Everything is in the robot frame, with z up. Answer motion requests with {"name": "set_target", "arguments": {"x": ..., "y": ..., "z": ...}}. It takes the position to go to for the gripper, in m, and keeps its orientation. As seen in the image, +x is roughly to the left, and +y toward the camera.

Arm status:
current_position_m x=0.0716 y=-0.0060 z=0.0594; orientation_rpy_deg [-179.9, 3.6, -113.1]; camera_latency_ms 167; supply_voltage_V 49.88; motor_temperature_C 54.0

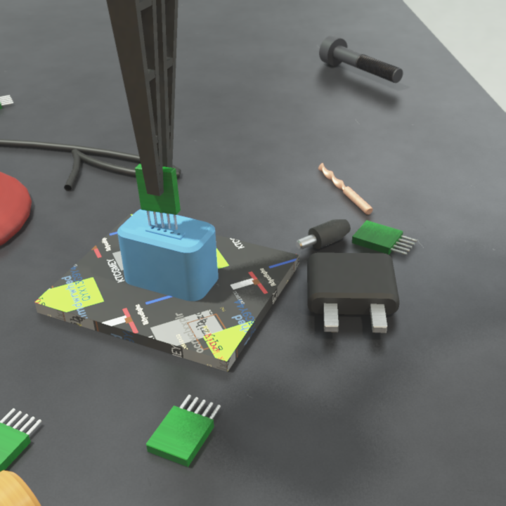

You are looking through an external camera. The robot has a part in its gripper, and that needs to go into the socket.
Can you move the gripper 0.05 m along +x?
{"name": "set_target", "arguments": {"x": 0.1216, "y": -0.0060, "z": 0.0594}}

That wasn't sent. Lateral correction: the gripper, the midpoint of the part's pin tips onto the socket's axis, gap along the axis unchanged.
{"name": "set_target", "arguments": {"x": 0.0705, "y": -0.0034, "z": 0.0594}}
